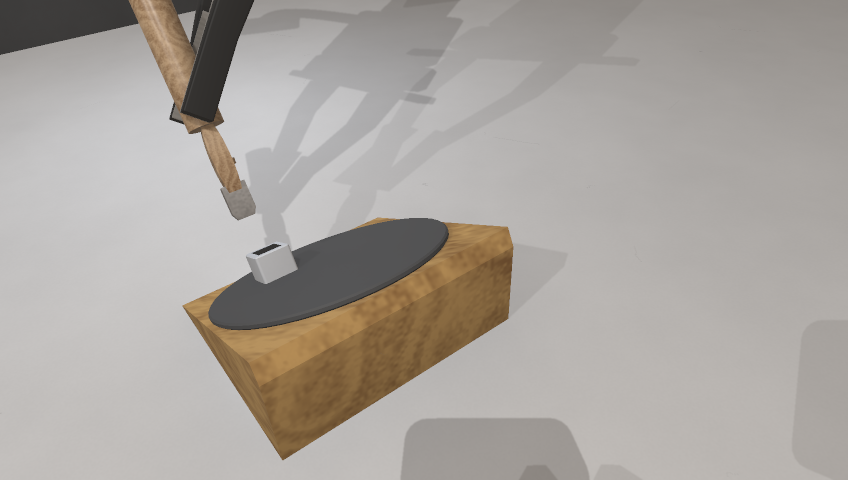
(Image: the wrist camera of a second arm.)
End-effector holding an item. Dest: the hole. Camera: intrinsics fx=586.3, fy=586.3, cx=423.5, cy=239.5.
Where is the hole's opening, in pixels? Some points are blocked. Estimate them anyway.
(266, 249)
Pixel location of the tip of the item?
(246, 217)
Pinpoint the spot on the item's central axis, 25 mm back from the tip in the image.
(214, 145)
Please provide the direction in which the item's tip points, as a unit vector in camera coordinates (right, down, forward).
[0.36, 0.92, 0.16]
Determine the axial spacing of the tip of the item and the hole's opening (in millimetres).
12.9
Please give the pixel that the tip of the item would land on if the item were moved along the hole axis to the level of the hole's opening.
(261, 253)
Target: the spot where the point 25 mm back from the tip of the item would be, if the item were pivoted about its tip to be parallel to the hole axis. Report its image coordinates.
(216, 143)
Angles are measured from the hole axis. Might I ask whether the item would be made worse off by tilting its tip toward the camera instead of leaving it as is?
Yes
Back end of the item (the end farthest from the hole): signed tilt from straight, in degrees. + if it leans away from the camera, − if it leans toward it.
7°
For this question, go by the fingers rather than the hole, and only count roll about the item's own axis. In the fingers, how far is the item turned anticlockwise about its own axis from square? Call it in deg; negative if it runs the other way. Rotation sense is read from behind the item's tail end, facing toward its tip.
-9
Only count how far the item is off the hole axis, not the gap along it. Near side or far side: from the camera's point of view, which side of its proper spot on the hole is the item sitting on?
Near side
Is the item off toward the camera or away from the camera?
toward the camera
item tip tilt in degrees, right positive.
2
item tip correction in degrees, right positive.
-2
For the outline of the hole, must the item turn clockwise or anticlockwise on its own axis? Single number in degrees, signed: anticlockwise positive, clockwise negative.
9
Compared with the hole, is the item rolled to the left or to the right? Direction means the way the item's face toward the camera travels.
left
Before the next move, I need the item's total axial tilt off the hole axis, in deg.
7
